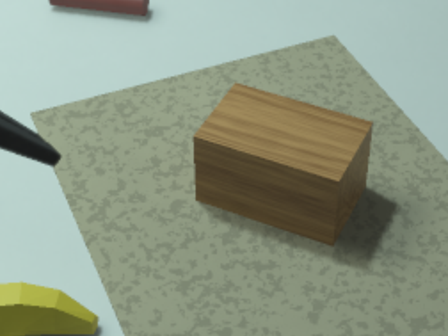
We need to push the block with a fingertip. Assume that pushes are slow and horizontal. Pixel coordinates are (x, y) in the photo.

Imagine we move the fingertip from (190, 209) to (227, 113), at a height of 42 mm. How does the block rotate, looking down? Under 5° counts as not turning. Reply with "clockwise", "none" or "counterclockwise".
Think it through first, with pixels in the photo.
In the photo, it goes mostly up.
The center of mass is at (282, 162). Projected to the push's height, it's at (283, 138).
The push's line passes left of the center of mass.
Pushing up, left of the center of mass, turns it clockwise.
Answer: clockwise
